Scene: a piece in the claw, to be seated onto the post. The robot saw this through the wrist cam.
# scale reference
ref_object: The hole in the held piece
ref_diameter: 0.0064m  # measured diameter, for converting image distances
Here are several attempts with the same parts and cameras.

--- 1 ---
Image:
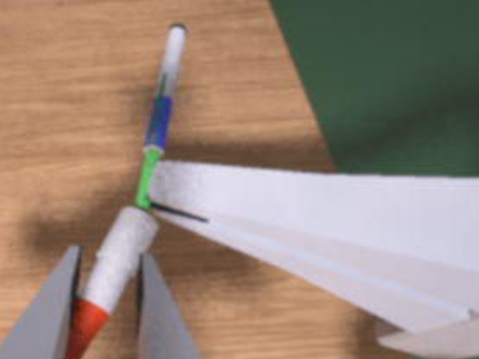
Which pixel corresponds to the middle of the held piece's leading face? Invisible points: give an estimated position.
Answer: (139, 218)

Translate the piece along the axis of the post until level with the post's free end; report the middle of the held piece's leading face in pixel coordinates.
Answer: (141, 207)

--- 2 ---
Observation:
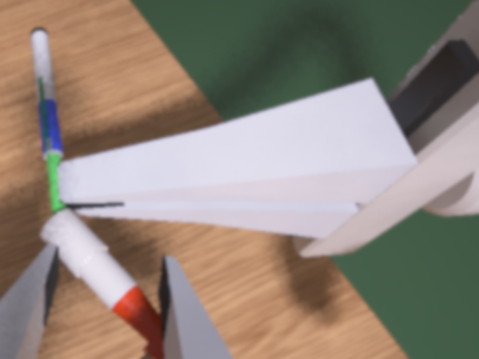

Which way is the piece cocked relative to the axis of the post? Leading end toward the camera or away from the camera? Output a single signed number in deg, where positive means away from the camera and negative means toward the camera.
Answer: 2

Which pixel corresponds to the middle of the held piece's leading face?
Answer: (56, 223)

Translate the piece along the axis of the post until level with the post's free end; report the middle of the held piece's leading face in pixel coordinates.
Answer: (55, 213)
